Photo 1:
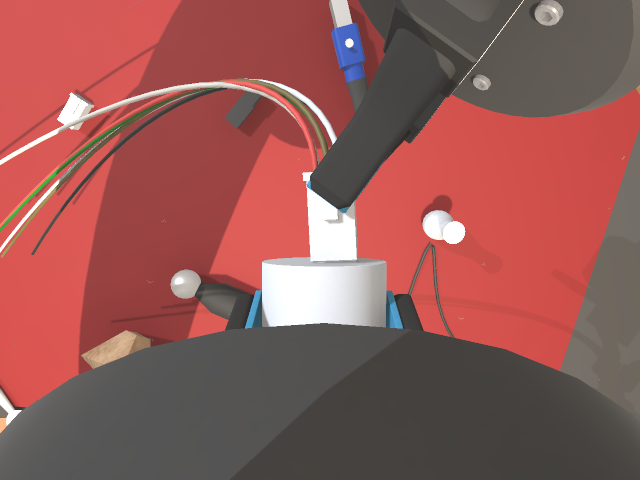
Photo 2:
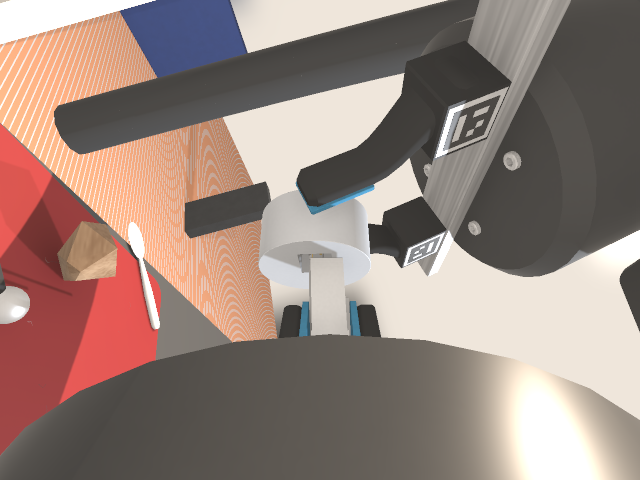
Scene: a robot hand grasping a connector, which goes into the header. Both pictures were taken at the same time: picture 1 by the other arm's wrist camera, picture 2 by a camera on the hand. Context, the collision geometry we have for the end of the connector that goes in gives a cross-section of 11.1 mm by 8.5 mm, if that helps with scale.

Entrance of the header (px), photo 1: [335, 261]
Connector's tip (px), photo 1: [335, 259]
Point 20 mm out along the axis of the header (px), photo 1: [335, 182]
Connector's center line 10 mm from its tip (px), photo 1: [333, 219]
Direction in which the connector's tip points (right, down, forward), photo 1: [0.05, 1.00, 0.04]
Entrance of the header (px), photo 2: [315, 263]
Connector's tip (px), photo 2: [325, 265]
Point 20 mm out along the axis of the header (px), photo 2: [315, 335]
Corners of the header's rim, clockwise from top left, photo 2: [297, 254], [331, 253], [333, 271], [301, 272]
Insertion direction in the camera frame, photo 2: [0.00, -0.87, 0.50]
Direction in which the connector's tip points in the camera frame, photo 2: [-0.03, -0.89, 0.45]
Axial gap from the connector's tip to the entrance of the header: 0.5 mm
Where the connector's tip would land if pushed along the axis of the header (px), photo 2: [325, 263]
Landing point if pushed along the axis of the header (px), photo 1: [335, 261]
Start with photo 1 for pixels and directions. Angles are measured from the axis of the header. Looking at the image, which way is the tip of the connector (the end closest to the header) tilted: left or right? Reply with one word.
right
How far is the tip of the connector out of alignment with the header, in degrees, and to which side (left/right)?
3 degrees, right
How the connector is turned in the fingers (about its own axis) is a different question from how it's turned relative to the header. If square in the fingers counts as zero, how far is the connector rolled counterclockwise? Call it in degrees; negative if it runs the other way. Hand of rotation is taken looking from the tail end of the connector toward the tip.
-5
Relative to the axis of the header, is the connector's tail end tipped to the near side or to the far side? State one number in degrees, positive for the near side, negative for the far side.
1
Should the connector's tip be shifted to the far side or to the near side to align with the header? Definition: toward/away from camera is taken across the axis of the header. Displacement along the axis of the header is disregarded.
Far side
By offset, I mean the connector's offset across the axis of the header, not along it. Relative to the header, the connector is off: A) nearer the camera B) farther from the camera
A
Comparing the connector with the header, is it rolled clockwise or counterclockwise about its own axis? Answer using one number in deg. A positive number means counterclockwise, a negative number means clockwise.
-7
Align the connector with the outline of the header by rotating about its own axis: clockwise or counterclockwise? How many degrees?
7° counterclockwise
